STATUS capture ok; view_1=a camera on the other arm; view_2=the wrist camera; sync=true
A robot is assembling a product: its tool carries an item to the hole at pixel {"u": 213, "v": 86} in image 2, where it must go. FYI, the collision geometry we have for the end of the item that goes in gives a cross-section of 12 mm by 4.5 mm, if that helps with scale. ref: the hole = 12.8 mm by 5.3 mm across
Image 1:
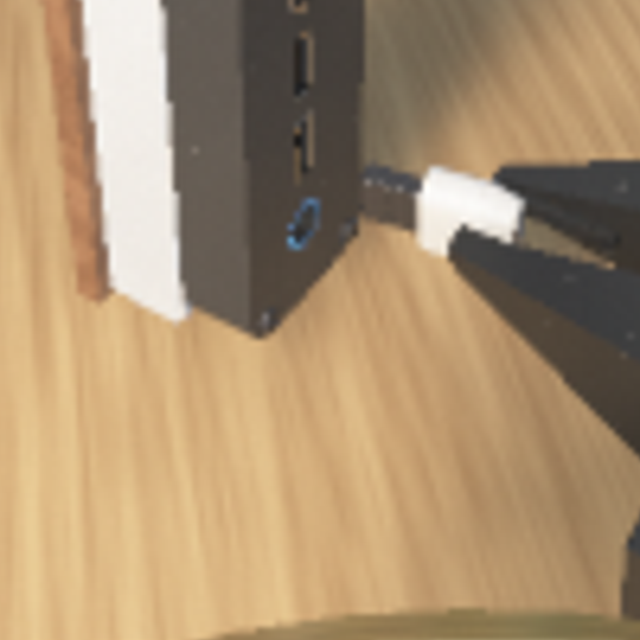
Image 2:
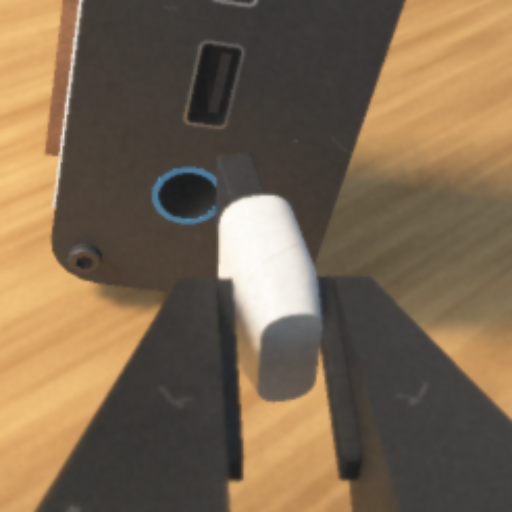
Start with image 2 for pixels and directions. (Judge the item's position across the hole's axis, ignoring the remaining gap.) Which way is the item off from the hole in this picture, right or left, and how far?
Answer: Right, 1.7 mm

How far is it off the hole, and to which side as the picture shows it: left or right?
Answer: 1.7 mm to the right

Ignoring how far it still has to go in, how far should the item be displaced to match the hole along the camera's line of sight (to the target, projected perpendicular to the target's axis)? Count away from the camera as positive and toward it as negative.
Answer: -8.6 mm

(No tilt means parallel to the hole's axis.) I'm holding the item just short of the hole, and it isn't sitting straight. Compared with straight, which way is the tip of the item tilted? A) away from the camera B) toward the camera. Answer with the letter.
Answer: B

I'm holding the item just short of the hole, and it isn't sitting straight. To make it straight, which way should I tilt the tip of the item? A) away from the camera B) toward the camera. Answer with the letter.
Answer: A

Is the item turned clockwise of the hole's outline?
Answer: No.

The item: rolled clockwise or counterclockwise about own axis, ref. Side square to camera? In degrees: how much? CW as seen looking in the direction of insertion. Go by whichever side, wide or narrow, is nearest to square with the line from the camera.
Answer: 15° clockwise

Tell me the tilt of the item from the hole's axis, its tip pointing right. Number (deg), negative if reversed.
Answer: -10

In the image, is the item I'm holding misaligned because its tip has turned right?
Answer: No
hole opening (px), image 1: [303, 147]
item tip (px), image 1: [365, 190]
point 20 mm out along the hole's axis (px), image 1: [396, 186]
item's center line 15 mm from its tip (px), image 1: [441, 212]
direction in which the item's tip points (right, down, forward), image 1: [-0.90, -0.21, 0.38]
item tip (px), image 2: [232, 188]
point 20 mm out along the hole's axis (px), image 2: [218, 177]
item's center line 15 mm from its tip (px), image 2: [258, 268]
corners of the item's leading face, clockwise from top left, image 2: [216, 154], [250, 150], [247, 219], [215, 224]
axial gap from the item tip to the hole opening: 11.4 mm
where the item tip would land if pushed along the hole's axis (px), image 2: [229, 137]
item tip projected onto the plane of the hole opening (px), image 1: [314, 168]
